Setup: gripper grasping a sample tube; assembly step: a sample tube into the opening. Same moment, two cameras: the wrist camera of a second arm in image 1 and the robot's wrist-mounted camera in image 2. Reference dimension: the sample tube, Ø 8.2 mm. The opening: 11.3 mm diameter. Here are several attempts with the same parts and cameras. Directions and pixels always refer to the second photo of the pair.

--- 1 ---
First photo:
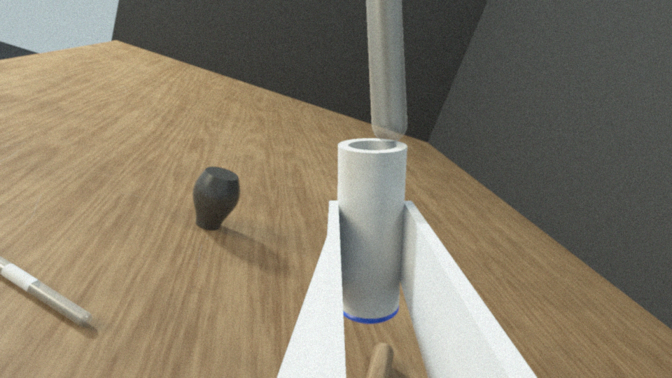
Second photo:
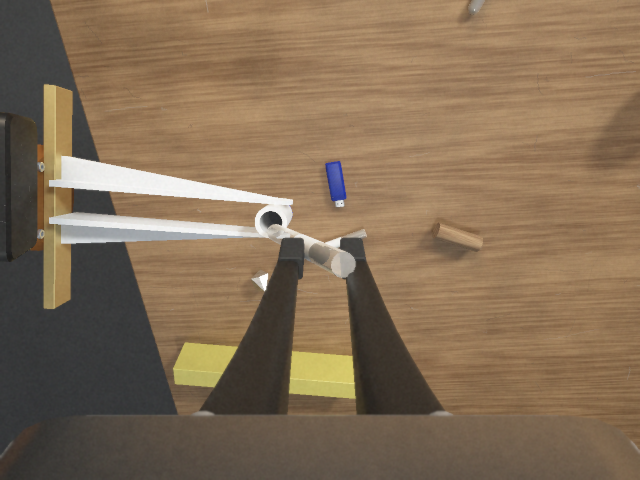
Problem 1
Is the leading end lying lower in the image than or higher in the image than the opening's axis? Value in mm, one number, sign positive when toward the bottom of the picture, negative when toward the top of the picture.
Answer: 4

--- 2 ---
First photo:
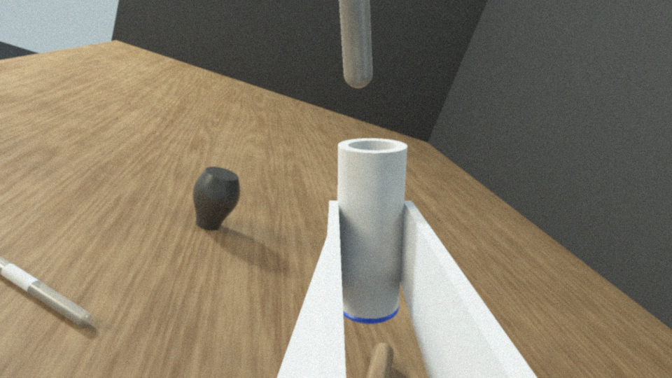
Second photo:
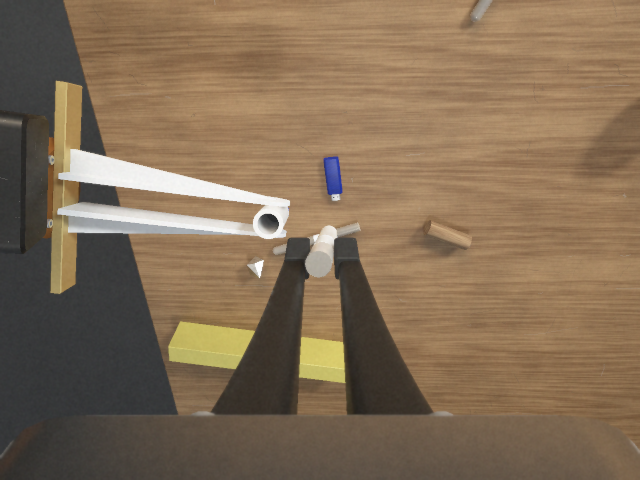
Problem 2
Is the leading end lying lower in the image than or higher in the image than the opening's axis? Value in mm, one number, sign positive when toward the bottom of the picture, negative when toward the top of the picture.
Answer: 3
